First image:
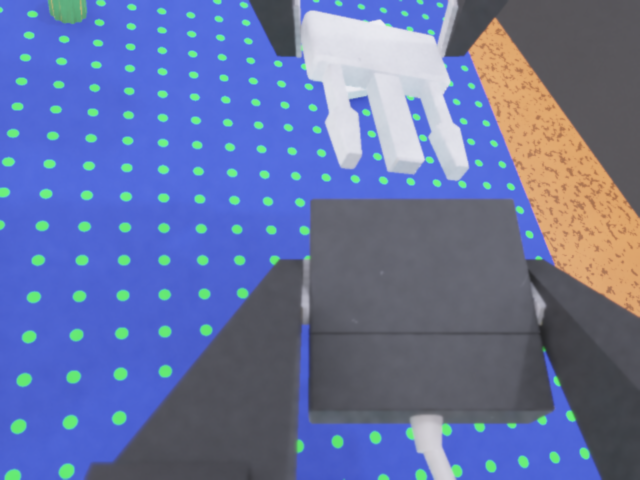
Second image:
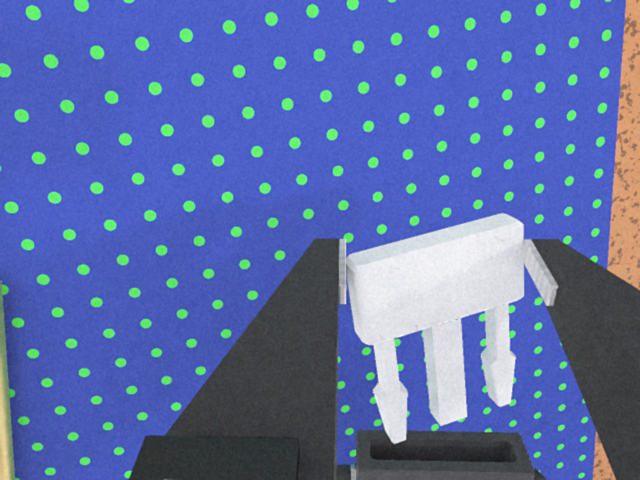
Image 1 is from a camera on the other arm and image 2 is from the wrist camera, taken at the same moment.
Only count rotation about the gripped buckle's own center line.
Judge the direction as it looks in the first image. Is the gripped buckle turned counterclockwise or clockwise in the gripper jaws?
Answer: Clockwise
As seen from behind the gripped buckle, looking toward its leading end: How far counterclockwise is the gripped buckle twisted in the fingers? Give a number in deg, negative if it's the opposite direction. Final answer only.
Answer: 19
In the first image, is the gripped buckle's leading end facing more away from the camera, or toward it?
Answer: Toward
